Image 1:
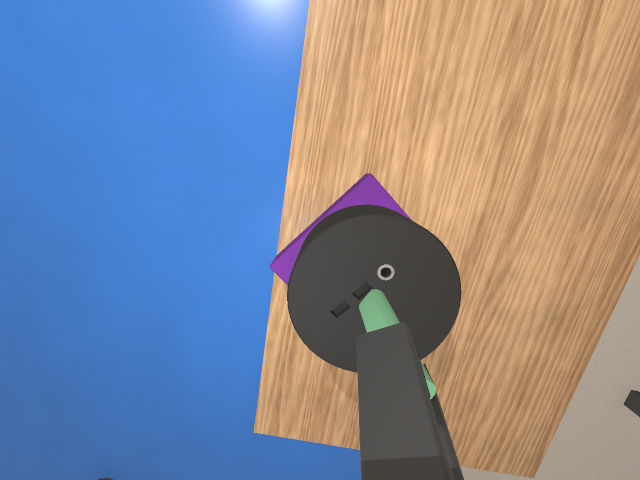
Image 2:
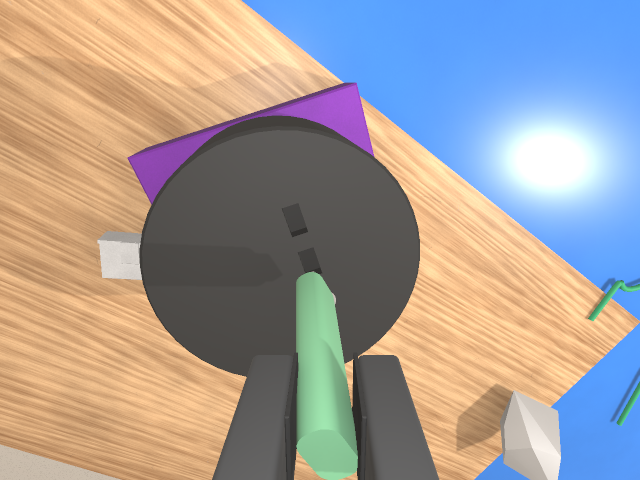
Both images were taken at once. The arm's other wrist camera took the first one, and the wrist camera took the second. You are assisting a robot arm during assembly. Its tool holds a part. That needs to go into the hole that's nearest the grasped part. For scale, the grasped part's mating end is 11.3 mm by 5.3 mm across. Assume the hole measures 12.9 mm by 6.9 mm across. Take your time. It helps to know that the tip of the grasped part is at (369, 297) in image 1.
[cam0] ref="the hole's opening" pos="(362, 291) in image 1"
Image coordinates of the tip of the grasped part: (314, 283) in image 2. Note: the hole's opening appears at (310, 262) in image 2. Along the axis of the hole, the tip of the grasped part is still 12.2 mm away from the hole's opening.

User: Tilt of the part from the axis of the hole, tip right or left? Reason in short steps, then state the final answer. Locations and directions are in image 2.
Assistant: Tip at (314, 283)
50 mm back along its center line: (322, 378)
If it were straight, that would be at (335, 370)
The difference has a component of 14.8 px left
At about 3.64 px/mm, that's 14.8 / 3.64 = 4.1 mm
Its rear end leans asin(4.1 / 50) = 5° that way, so its tip points right
Final answer: Right
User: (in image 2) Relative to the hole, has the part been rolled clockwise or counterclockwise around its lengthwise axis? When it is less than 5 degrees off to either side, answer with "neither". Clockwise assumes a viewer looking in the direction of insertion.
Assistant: Counterclockwise
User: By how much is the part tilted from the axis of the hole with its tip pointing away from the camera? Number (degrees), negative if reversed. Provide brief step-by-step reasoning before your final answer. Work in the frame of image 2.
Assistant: Tip at (314, 283)
50 mm back along its center line: (322, 378)
If it were straight, that would be at (335, 370)
The difference has a component of 4.9 px farther from the camera
At about 2.83 px/mm, that's 4.9 / 2.83 = 1.7 mm
Its rear end leans asin(1.7 / 50) = 2° that way, so its tip points closer to the camera
Final answer: -2
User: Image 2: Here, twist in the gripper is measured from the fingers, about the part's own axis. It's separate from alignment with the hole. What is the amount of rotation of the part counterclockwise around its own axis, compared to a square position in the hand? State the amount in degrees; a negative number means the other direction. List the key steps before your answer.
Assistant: Across its tip, its midline runs from (308, 286) to (320, 281)
Square in the fingers, that would run from (307, 284) to (320, 283)
So it's rolled about 27° counterclockwise
Final answer: 27
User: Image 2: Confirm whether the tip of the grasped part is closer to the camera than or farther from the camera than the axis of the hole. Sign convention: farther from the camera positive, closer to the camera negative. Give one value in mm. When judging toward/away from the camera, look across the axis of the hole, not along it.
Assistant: 3.4
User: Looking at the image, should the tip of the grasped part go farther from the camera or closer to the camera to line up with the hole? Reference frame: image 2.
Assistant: Closer
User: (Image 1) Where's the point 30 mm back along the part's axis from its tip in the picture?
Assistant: (382, 326)
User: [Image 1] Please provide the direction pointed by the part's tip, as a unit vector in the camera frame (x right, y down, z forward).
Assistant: [-0.04, -0.28, 0.96]
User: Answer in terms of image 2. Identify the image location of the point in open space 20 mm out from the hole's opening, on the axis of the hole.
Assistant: (315, 285)
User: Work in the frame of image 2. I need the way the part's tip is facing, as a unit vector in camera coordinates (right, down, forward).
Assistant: [-0.07, -0.44, 0.90]
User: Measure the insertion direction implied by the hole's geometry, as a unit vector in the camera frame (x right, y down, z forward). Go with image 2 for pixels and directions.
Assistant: [-0.14, -0.39, 0.91]
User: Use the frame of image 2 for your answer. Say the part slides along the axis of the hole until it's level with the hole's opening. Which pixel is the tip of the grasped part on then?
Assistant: (310, 270)
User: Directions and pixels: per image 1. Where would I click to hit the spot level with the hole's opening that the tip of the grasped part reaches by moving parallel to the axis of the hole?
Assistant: (367, 288)
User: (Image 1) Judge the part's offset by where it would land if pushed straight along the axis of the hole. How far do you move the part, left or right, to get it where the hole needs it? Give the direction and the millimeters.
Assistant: 3.3 mm left
